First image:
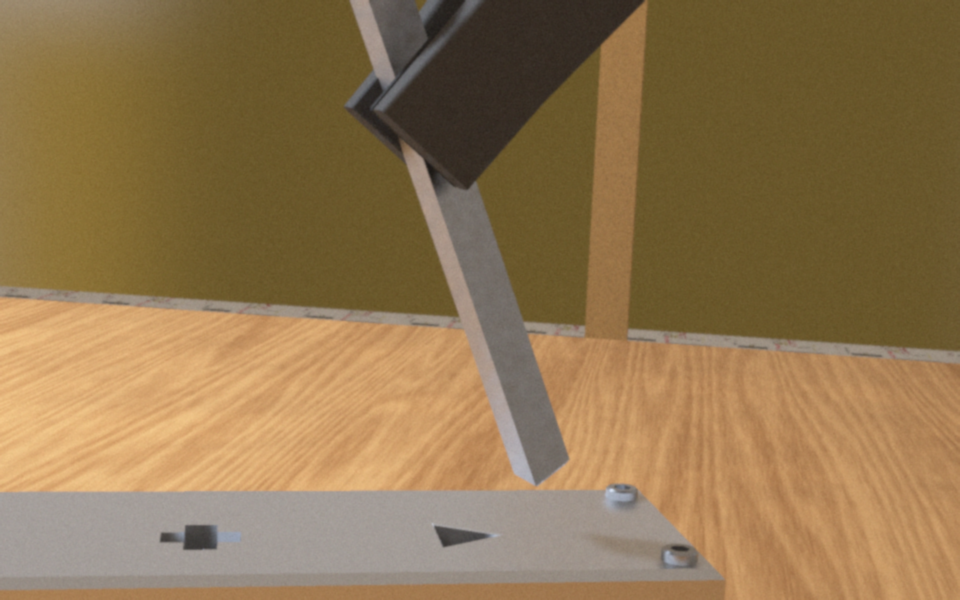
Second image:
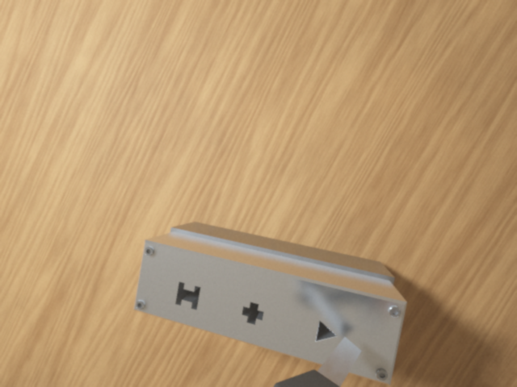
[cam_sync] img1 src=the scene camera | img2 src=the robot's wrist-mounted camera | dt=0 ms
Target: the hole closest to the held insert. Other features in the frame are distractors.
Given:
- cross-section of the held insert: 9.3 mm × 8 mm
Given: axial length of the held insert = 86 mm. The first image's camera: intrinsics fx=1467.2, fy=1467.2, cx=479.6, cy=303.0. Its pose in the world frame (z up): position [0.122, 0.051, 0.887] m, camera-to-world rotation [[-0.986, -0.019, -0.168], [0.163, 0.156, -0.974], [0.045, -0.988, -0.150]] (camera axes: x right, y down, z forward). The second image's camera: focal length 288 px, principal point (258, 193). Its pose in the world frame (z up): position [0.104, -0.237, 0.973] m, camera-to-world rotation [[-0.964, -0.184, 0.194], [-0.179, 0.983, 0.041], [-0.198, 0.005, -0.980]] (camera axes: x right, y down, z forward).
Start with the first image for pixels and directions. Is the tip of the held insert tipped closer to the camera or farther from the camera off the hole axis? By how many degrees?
Farther, 5 degrees
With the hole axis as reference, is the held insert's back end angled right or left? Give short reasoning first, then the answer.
Tip at (540, 475)
50 mm back along its center line: (436, 172)
If it were straight, that would be at (557, 153)
The difference has a component of 119.7 px left
At about 6.68 px/mm, that's 119.7 / 6.68 = 17.9 mm
Its back end leans asin(17.9 / 50) = 21° that way, so its tip points right
=> Left
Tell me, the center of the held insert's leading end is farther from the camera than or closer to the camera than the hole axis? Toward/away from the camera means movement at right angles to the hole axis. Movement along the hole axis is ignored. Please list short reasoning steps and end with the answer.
The first image: tip at (540, 475), hole at (459, 534)
The second image: tip at (350, 347), hole at (324, 332)
Let g be the gap along the axis, d the offset away from the first image's camera, and s the offset to the right in the first image
s ≈ 12.1 mm
In the first image it looks 9.7 mm out along the axis: 0.95 g + 0.3 d - 0.01 s = 9.7
In the second image it looks 6.0 mm out along the axis: 0.43 g - 0.82 d + 0.37 s = 6.0
Solving: g = 9.4 mm, d = 3.1 mm
=> Farther
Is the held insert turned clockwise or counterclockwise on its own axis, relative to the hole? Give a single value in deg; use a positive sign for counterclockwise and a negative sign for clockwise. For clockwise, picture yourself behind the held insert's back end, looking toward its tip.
10
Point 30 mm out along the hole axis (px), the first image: (468, 344)
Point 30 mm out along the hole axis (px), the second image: (325, 366)
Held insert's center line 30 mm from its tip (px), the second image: (330, 376)
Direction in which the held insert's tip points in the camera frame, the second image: [0.54, 0.06, 0.84]
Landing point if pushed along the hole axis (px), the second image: (348, 338)
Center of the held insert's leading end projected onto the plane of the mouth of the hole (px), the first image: (537, 532)
